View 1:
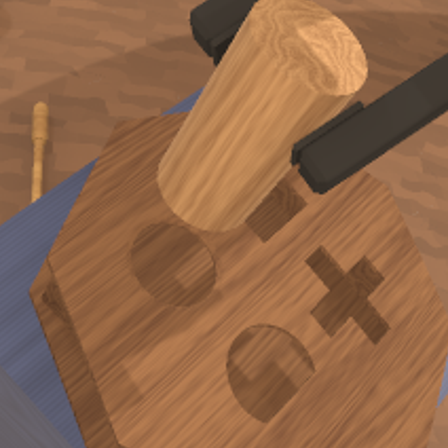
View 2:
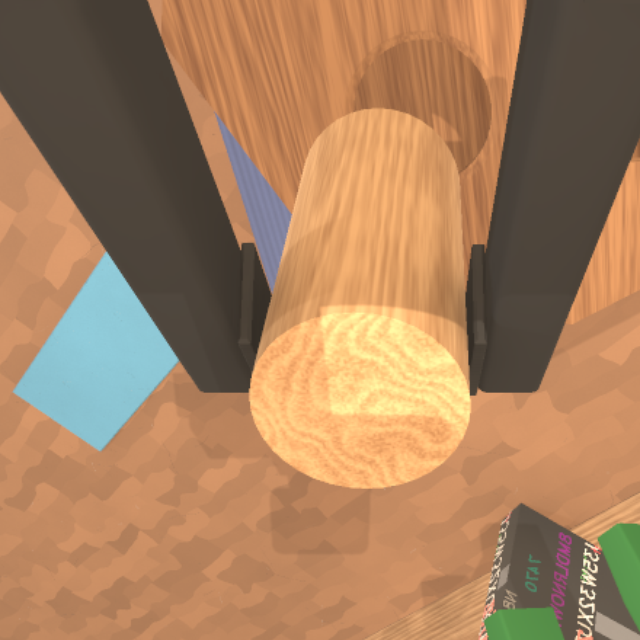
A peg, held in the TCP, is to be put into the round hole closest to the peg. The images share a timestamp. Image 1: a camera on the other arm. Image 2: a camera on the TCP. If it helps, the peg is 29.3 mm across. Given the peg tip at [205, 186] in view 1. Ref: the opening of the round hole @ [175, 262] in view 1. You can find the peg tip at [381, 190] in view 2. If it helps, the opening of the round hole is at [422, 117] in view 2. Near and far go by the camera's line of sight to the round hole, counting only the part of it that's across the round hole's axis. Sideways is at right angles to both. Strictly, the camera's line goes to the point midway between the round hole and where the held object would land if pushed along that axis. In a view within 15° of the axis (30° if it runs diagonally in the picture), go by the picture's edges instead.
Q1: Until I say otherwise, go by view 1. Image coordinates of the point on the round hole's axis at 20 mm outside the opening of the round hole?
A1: [200, 235]
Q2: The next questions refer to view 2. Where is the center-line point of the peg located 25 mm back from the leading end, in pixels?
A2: [375, 257]
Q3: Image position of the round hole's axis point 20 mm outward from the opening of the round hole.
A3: [424, 153]
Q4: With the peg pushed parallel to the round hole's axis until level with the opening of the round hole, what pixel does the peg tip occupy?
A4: [385, 119]
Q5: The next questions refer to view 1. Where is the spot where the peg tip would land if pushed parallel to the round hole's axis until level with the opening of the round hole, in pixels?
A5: [160, 242]
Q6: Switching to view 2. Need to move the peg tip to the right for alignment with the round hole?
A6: yes
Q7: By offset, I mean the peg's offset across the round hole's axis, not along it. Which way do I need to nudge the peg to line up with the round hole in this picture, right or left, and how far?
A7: Right, 8 mm
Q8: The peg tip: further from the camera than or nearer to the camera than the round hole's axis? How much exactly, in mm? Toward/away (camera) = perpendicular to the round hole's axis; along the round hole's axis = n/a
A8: 0 mm
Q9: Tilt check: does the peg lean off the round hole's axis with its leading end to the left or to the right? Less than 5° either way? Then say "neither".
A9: neither
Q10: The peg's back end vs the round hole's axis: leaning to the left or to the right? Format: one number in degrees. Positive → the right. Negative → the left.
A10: -1
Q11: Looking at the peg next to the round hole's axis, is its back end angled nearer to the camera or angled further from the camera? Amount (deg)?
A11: 1° further
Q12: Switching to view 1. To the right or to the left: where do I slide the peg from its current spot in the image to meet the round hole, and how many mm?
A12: To the right, 8 mm
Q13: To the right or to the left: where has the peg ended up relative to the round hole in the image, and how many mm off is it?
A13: To the left, 8 mm
